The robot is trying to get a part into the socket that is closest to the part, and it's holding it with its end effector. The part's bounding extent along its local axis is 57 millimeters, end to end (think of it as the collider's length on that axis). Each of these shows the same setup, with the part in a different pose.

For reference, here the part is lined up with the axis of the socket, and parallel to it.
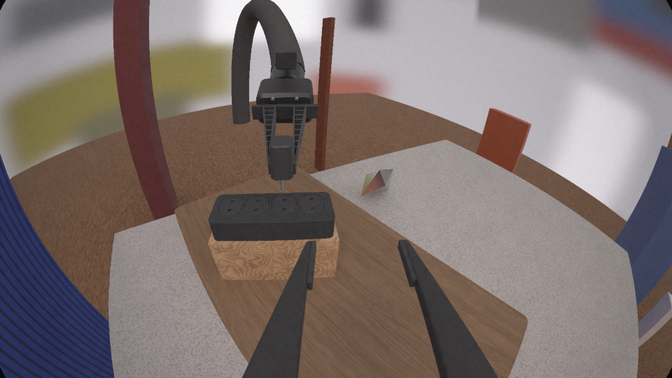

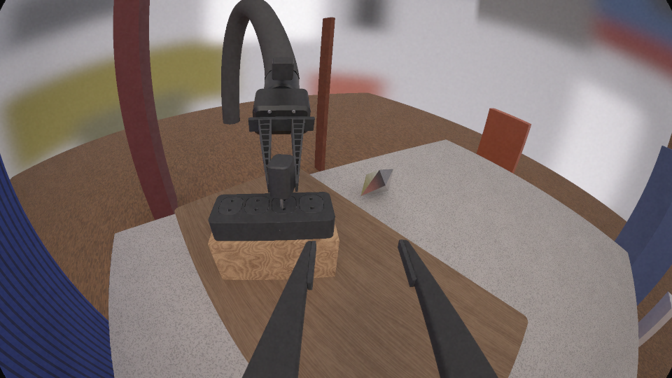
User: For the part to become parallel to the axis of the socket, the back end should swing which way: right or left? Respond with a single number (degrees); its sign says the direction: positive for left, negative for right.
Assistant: -2
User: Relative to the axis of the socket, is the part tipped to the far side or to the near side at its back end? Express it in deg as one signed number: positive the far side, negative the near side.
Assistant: 0
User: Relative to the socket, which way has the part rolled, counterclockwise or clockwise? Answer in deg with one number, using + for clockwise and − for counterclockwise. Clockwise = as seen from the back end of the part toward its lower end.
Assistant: 13
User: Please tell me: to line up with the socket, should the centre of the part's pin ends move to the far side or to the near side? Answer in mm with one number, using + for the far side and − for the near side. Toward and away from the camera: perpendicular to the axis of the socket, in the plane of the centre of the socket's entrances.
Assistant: 5
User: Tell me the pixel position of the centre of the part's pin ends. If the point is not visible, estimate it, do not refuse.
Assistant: [284, 203]
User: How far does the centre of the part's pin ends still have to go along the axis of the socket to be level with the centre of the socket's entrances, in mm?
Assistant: 5 mm

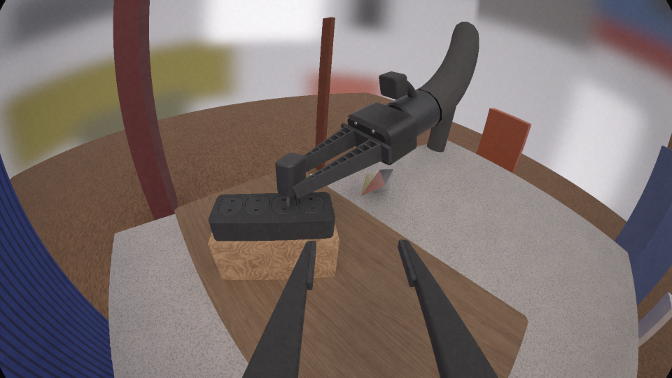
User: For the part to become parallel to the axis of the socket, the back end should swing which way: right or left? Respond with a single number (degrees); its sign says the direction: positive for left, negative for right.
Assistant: -1
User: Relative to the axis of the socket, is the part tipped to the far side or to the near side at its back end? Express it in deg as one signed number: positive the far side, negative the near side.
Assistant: 1
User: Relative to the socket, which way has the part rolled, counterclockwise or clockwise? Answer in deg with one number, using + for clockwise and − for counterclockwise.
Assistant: 34
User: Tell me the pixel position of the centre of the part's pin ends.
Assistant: [292, 201]
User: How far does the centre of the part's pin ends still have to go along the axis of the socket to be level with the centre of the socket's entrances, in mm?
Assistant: 4 mm

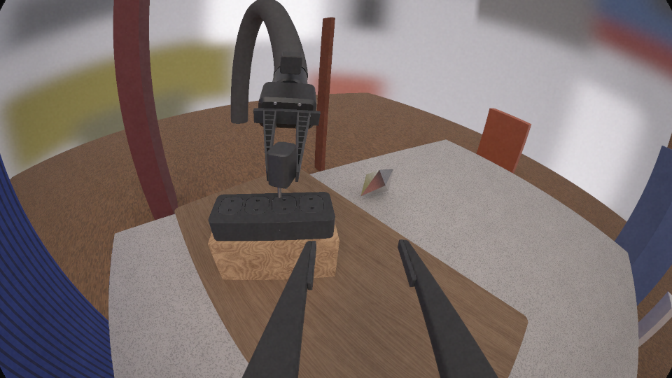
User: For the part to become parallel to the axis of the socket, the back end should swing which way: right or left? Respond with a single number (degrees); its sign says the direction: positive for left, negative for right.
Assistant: 1
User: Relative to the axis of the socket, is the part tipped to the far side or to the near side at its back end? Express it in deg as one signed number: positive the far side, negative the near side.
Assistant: -2
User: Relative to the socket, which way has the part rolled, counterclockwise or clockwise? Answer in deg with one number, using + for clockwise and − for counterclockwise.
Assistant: 20
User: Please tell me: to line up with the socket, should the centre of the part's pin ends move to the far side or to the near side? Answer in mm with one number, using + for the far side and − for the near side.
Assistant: 4
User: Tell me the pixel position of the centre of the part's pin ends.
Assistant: [282, 192]
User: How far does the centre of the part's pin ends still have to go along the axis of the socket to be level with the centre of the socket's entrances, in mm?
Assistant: 20 mm

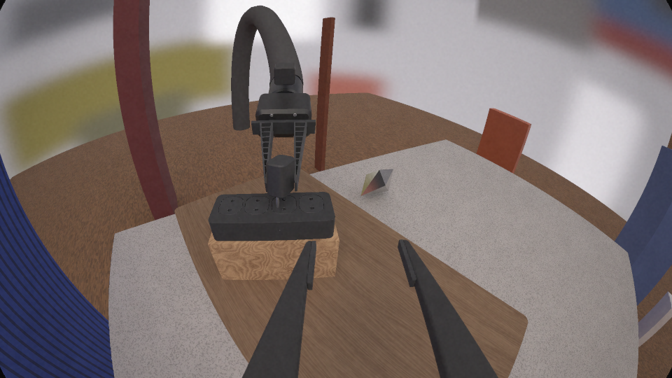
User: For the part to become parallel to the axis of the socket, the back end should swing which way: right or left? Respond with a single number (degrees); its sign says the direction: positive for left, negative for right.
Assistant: 2
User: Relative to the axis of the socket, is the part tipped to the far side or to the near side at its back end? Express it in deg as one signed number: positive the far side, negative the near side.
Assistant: 5
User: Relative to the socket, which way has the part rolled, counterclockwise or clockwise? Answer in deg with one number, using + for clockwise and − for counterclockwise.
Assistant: 26
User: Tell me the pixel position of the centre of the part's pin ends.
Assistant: [281, 203]
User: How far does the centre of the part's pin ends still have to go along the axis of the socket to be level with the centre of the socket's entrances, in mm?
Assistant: 1 mm
